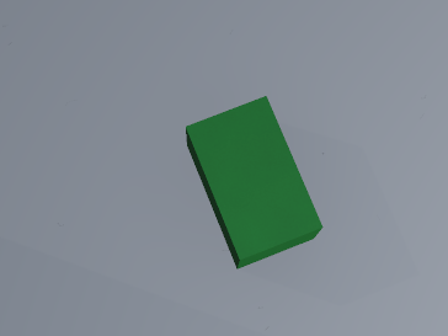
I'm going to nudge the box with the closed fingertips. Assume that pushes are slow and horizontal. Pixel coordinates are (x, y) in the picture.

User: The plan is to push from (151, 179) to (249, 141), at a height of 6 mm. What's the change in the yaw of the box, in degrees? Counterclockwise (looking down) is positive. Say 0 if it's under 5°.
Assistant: -39
